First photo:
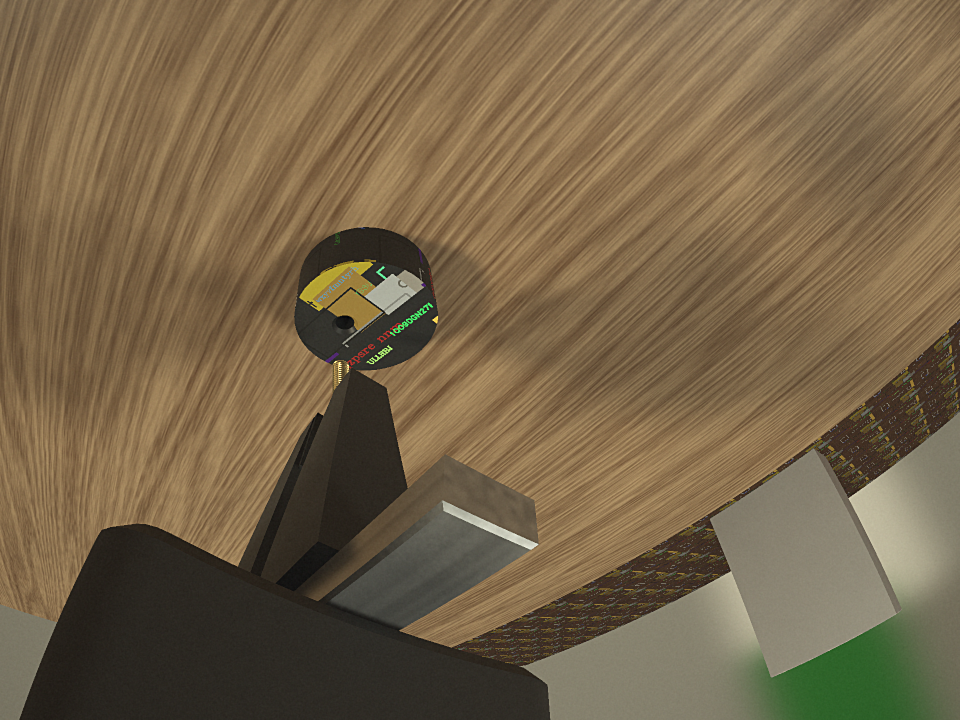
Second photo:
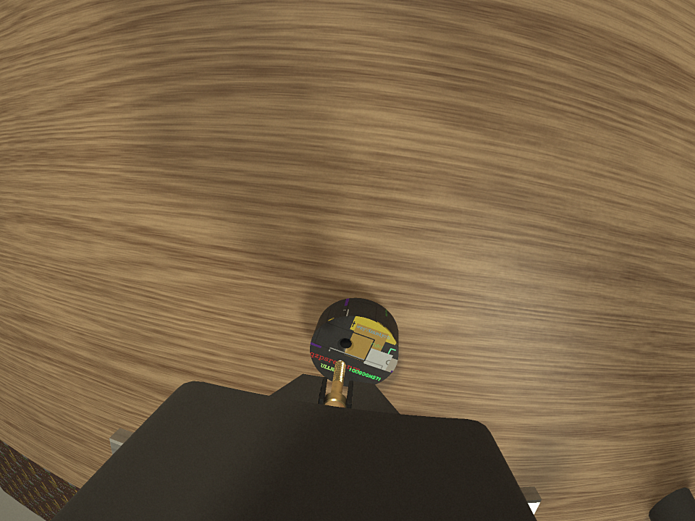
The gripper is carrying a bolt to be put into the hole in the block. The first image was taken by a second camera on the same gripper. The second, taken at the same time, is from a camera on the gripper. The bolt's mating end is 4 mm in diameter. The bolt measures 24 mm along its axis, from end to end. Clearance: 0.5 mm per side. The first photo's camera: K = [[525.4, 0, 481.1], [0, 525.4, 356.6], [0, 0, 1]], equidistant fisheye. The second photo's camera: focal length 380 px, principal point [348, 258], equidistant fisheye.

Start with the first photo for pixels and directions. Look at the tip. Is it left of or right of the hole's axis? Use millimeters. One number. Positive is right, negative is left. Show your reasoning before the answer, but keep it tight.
Tip at [340, 365], hole at [344, 324]
Gap along the axis ≈ 14.5 mm
Pushed straight in, it lands at [341, 324]
Its miss has a component of 3.4 px left
Scale that way ≈ 3.84 px/mm
Offset = 3.4 / 3.84 = 0.9 mm
Answer: -0.9
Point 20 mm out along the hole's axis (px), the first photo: [344, 383]
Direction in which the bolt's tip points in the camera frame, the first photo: [-0.20, -0.68, 0.70]
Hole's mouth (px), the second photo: [345, 344]
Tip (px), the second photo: [340, 364]
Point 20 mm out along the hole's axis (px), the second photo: [338, 375]
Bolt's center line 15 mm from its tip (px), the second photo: [336, 390]
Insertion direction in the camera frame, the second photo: [0.12, -0.37, 0.92]
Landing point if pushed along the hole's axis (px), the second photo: [345, 343]

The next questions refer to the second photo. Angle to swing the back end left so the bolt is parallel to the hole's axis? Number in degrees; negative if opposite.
3

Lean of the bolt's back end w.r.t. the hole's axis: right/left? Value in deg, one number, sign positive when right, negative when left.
3
